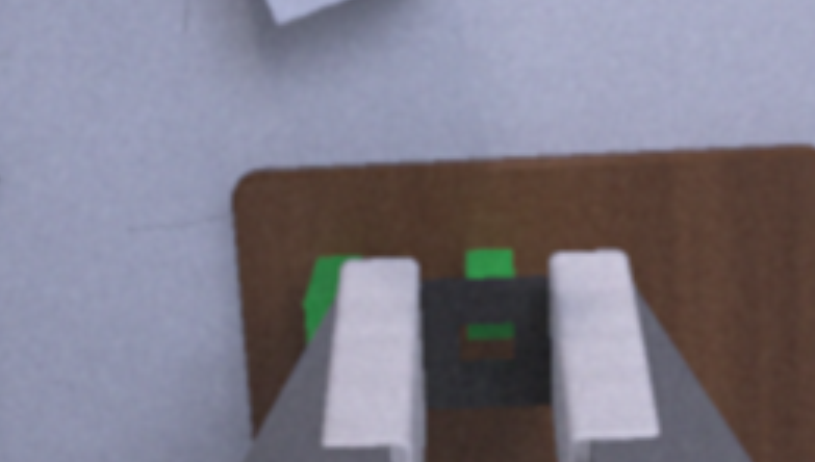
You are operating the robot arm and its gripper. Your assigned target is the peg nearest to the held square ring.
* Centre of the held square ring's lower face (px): [486, 335]
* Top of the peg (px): [491, 316]
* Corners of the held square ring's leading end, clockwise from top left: [419, 278], [549, 273], [551, 390], [425, 394]
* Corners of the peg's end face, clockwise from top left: [466, 294], [514, 292], [516, 337], [469, 339]
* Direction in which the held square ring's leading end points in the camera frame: [0.03, -0.33, 0.94]
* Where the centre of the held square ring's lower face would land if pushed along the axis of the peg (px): [485, 316]
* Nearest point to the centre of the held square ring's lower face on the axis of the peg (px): [492, 334]
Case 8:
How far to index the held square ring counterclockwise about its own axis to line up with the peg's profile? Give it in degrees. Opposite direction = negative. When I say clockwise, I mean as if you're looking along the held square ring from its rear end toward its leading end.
0.6
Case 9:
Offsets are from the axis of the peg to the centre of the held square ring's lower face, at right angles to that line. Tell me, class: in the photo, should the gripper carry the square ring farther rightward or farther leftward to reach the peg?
It should carry it farther rightward.
